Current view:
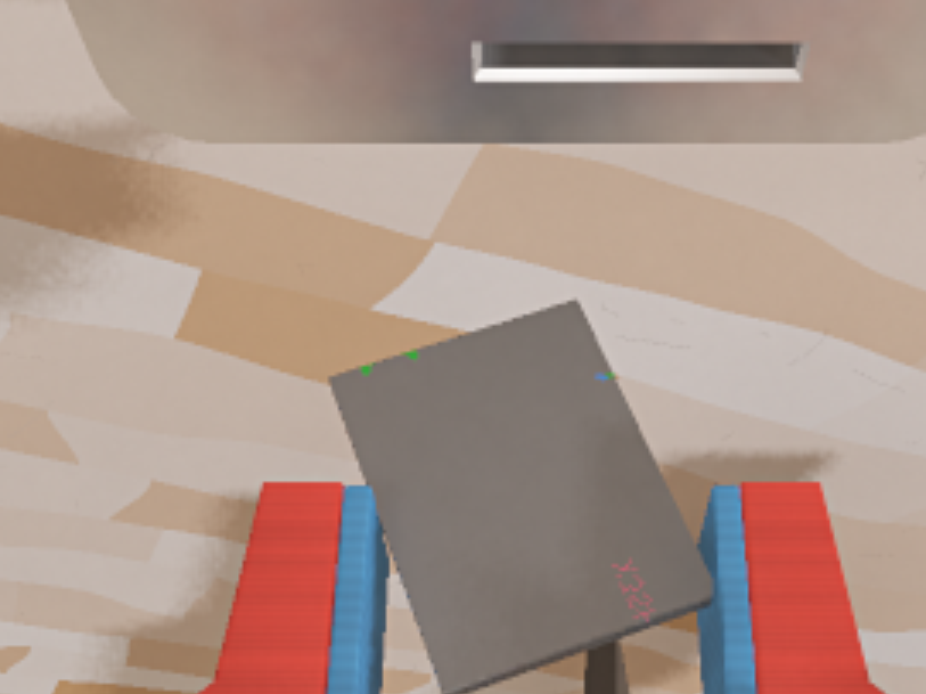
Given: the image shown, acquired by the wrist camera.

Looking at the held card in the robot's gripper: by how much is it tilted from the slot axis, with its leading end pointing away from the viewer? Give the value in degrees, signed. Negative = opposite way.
1

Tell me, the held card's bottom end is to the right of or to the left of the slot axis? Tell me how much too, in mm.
15.4 mm left

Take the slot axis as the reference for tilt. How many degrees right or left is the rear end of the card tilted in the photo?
21° right.

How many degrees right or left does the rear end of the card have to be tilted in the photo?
21° left.

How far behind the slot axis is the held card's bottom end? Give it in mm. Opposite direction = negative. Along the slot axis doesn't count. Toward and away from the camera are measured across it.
24.1

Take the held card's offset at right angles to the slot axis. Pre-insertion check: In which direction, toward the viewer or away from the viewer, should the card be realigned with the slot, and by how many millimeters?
Toward the viewer, 24.1 mm

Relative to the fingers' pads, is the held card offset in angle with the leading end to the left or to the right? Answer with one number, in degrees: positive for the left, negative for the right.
21
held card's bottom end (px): (454, 342)
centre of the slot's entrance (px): (639, 61)
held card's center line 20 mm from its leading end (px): (531, 525)
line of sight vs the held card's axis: 56°
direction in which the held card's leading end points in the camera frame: [-0.36, -0.85, 0.39]
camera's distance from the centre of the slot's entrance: 10.2 cm
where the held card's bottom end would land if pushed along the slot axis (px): (457, 258)
